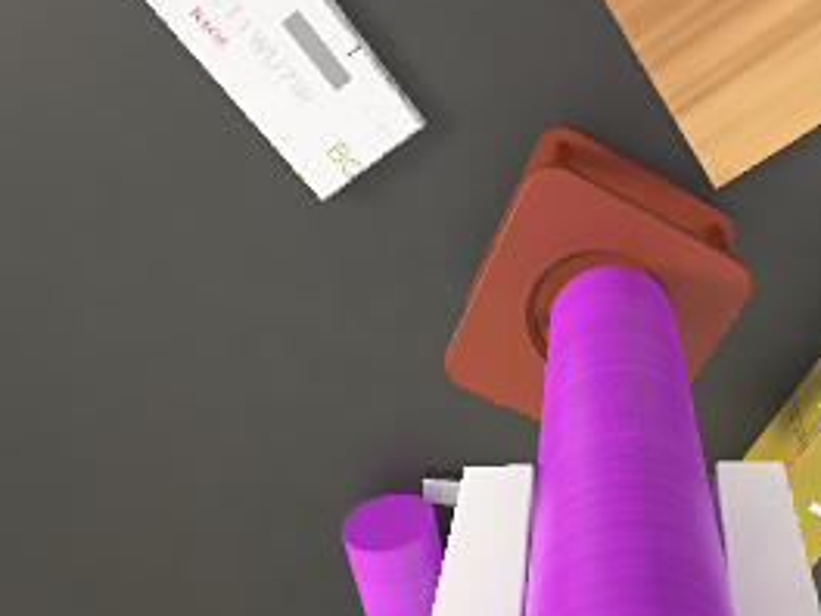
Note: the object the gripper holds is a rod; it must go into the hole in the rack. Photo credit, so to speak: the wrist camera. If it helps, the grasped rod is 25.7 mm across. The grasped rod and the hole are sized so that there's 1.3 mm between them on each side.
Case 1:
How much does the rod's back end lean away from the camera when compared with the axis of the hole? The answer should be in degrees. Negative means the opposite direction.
0

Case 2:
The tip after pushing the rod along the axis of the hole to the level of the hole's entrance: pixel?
[612, 312]

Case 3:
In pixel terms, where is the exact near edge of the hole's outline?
[601, 257]

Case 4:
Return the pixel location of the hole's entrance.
[600, 320]

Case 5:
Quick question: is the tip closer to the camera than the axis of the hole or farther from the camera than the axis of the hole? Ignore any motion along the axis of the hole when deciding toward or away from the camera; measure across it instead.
Closer

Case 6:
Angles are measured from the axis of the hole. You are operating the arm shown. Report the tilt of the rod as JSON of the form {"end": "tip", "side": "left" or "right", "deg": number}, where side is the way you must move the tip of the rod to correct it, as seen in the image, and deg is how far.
{"end": "tip", "side": "right", "deg": 2}

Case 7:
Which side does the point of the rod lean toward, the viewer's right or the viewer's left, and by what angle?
The viewer's left, 2°

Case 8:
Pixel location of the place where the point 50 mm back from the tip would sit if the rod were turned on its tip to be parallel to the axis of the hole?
[611, 465]

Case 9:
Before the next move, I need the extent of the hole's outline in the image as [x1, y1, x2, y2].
[533, 258, 665, 377]

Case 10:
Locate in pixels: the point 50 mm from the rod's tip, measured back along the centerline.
[620, 464]

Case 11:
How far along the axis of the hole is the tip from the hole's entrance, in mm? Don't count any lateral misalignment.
5.6 mm
